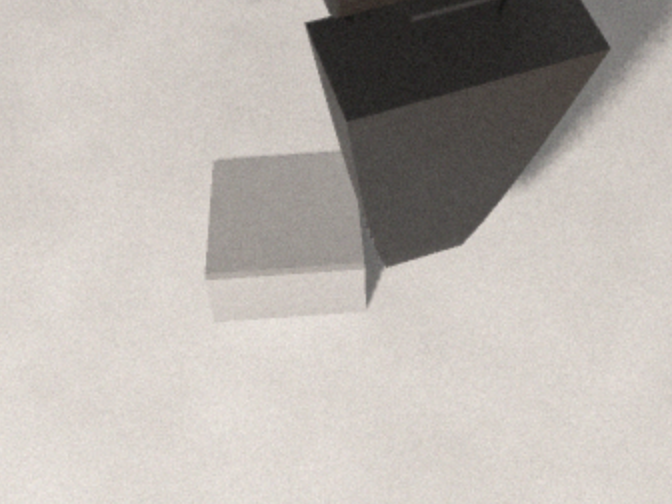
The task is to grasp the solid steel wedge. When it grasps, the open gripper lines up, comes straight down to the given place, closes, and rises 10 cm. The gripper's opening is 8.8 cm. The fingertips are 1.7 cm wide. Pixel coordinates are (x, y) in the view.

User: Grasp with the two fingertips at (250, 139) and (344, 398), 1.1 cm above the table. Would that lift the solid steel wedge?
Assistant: No.
